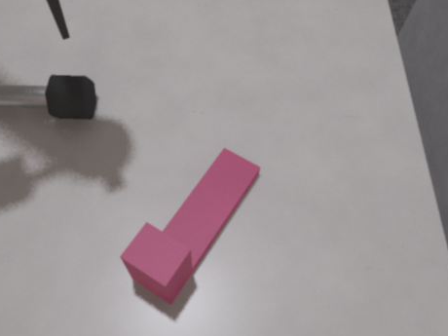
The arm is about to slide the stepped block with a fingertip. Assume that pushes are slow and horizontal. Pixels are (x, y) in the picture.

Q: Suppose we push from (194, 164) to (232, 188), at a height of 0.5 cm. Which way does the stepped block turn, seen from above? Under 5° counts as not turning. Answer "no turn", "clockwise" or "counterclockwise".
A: clockwise
